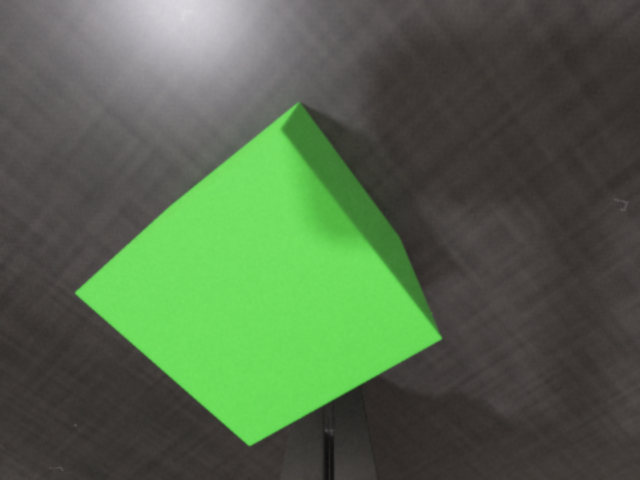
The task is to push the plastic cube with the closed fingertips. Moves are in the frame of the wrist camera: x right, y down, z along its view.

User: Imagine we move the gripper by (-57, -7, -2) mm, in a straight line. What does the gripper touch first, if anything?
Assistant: Nothing

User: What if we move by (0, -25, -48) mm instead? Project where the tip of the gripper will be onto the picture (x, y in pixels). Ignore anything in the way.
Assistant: (334, 394)
